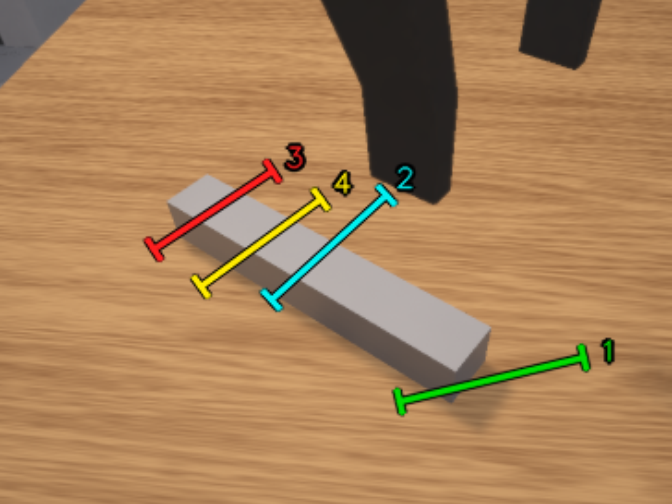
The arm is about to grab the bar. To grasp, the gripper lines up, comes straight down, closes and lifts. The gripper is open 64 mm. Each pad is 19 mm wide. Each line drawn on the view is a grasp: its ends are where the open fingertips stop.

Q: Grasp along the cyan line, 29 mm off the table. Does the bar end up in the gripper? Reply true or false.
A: false
